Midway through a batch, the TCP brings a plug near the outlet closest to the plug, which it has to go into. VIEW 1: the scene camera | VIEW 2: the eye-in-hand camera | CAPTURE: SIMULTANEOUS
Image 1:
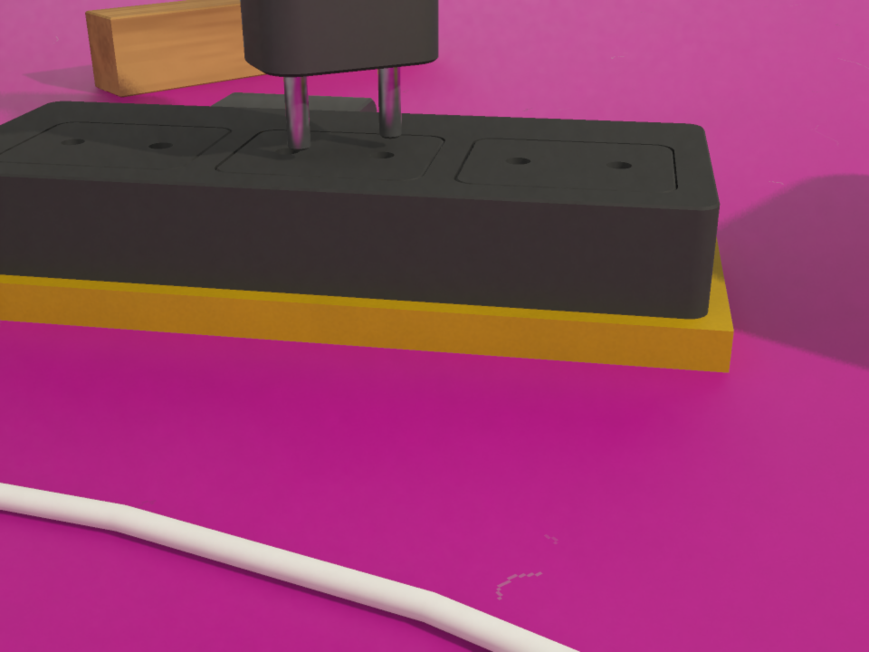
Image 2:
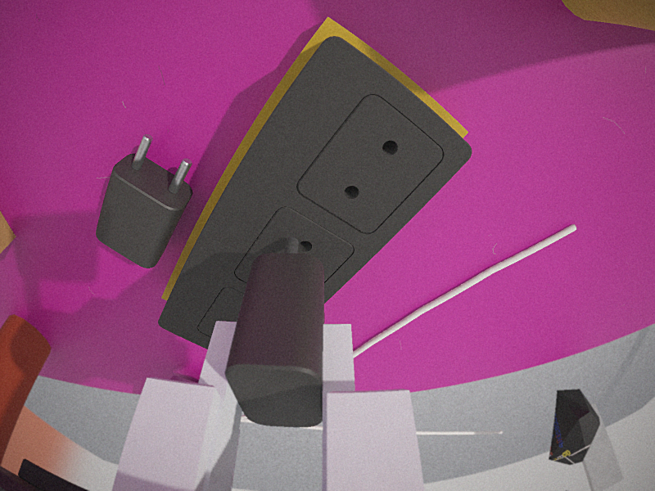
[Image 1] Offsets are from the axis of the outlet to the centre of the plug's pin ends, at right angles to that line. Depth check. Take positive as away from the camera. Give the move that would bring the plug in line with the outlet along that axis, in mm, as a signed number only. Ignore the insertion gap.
+1
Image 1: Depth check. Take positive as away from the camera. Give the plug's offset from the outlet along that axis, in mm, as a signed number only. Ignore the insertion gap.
-1
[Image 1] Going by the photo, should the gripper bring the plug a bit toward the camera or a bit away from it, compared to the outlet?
A bit away from the camera, 1 mm.
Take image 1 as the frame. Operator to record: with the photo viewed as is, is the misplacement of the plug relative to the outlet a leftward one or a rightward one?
Rightward
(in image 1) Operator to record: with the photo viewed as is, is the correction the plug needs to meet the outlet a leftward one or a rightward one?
Leftward
